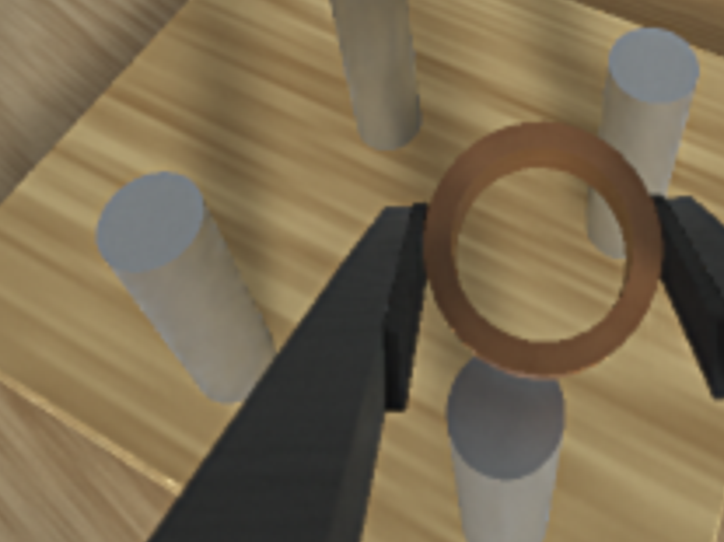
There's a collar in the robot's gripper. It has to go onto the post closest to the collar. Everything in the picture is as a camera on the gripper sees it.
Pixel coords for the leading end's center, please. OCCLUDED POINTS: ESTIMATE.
[540, 254]

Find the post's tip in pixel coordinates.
[505, 410]

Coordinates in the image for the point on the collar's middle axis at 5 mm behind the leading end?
[541, 246]

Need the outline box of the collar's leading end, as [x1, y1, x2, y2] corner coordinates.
[430, 143, 651, 379]

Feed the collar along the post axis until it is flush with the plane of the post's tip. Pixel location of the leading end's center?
[538, 280]

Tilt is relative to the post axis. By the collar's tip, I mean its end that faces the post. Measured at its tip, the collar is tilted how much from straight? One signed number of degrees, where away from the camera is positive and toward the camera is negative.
+14°

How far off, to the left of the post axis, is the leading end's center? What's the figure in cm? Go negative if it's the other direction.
-0.31

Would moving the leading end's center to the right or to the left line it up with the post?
left

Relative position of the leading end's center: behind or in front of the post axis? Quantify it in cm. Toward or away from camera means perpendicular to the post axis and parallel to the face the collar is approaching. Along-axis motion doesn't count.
1.47 cm behind

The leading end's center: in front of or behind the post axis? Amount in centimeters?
1.47 cm behind
